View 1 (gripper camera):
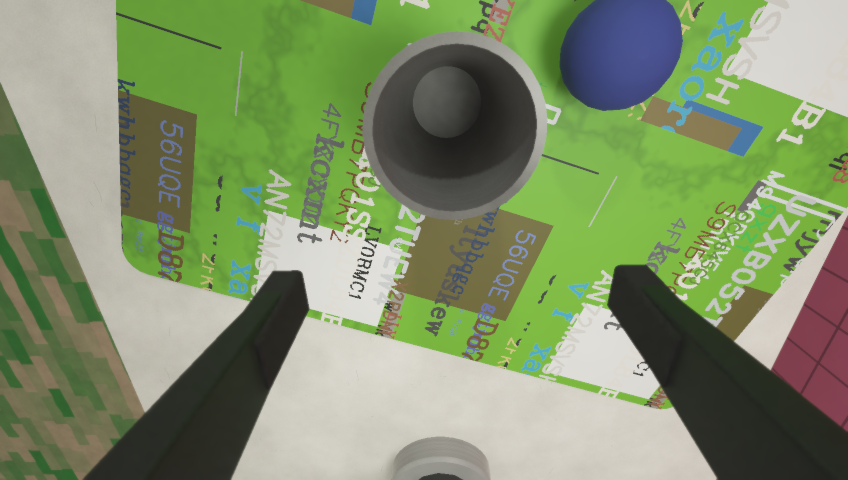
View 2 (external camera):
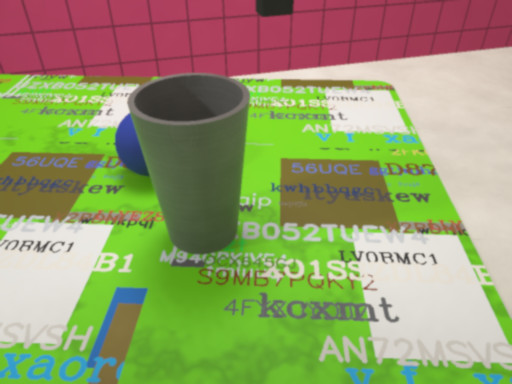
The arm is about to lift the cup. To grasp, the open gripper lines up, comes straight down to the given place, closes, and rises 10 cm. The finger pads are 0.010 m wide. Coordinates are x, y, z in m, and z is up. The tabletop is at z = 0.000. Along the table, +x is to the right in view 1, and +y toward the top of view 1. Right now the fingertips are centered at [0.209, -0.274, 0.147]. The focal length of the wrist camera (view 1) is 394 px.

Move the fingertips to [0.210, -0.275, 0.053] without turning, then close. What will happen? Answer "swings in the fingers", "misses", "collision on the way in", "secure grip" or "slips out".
slips out

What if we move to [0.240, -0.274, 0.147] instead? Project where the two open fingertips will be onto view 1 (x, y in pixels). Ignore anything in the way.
[423, 292] and [732, 287]

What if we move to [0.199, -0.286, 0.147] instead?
[279, 323] and [567, 320]

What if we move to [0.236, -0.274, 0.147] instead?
[406, 291] and [713, 287]

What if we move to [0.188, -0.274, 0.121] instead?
[269, 245] and [515, 241]

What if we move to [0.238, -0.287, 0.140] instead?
[414, 314] and [692, 311]

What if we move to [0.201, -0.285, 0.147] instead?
[286, 321] and [575, 317]

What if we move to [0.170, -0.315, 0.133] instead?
[224, 364] and [456, 363]

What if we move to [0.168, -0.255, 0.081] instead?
[249, 159] and [450, 153]
